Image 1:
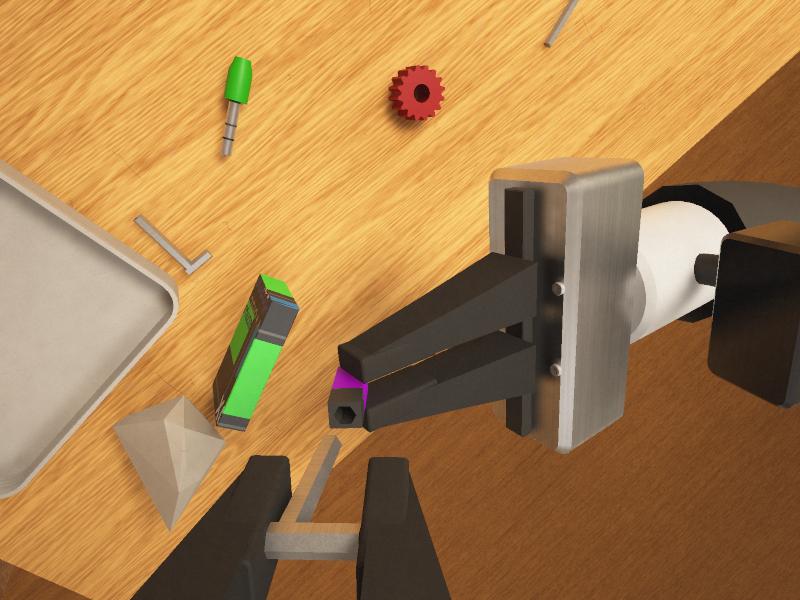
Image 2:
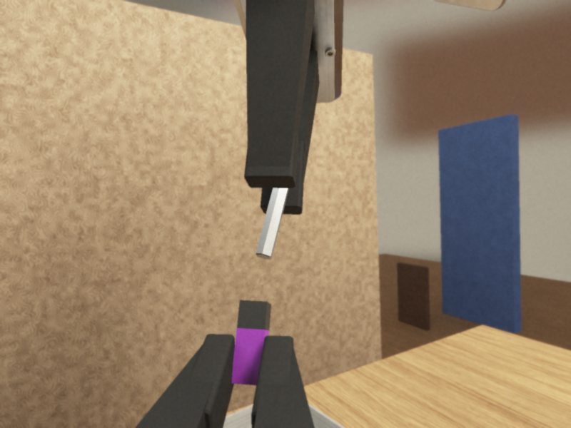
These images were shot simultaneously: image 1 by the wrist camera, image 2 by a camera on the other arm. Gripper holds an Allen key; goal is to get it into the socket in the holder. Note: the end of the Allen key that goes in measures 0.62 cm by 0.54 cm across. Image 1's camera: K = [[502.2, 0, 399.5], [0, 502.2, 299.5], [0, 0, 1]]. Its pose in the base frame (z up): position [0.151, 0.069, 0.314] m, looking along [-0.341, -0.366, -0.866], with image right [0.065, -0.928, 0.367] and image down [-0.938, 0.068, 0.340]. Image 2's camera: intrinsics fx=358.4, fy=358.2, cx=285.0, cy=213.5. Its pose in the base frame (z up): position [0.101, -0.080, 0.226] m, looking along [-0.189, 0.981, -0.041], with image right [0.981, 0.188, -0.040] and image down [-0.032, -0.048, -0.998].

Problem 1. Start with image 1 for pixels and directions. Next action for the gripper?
Swing the Allen key's back end 5 degrees right and 8 degrees away from the camera, pivoting on its tip. Shift the Allen key 0.0020 m right. Then push it straight in.
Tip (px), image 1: (330, 443)
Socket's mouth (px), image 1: (344, 415)
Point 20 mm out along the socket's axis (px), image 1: (335, 456)
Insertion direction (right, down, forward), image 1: [0.01, -0.31, 0.95]
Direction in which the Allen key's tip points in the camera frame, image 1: [0.07, -0.16, 0.98]
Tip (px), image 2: (263, 257)
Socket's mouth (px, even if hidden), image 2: (256, 302)
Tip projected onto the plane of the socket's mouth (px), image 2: (259, 303)
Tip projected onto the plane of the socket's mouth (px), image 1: (338, 412)
